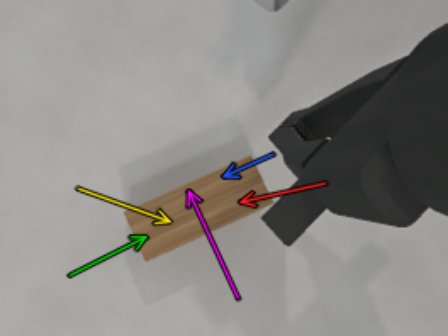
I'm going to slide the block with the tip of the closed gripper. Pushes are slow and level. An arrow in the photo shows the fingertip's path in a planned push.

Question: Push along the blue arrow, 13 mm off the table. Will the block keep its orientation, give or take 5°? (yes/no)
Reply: no
